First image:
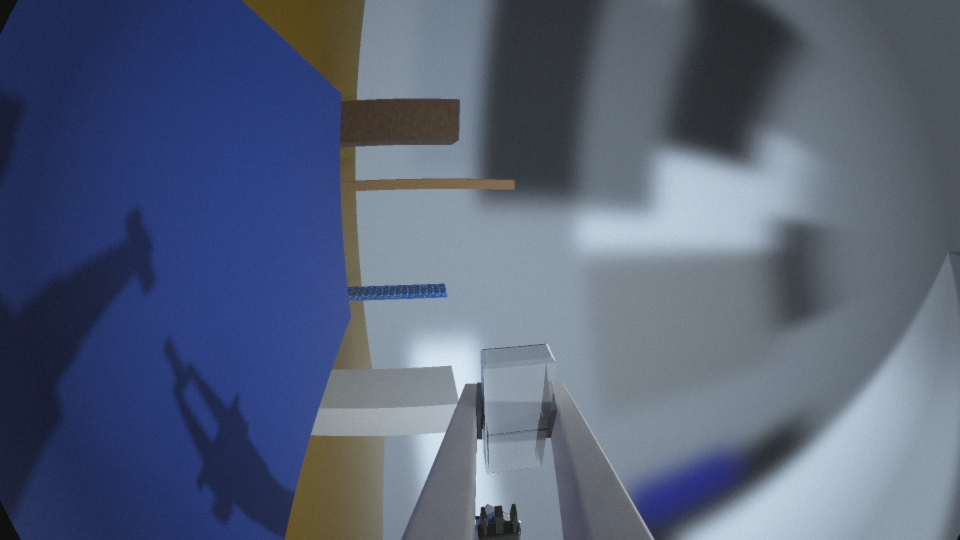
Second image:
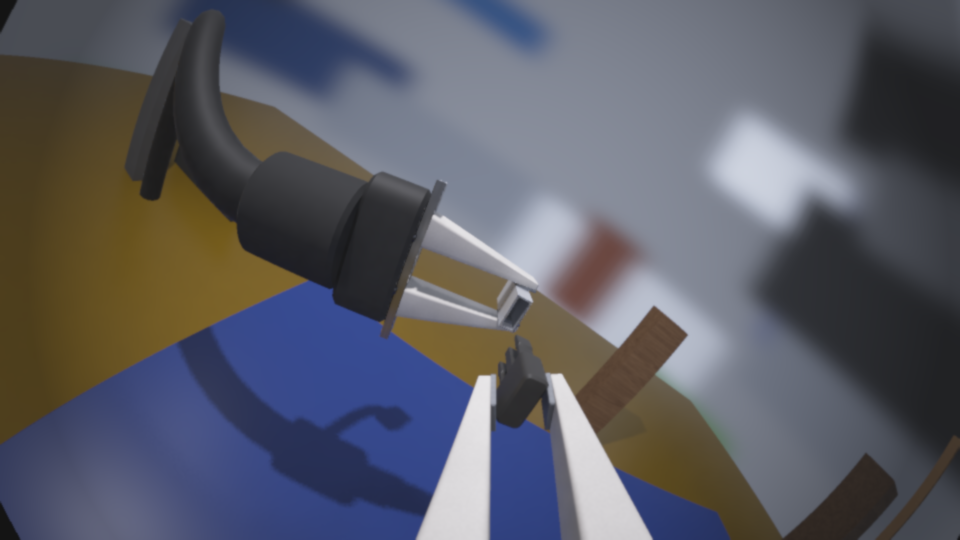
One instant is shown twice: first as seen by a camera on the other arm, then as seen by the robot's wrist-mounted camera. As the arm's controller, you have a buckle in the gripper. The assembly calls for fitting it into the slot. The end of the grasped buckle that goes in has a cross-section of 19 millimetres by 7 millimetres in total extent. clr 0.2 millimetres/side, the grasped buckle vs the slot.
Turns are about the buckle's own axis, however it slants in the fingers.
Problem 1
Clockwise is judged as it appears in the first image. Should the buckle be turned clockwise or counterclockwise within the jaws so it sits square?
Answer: clockwise
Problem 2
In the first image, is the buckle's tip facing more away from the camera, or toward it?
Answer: toward
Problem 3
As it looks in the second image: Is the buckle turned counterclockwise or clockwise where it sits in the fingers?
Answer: clockwise
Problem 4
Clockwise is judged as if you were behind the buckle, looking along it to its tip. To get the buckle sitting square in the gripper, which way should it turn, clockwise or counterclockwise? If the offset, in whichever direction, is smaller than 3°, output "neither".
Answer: counterclockwise
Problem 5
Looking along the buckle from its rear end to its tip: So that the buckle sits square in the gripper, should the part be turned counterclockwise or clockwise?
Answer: counterclockwise
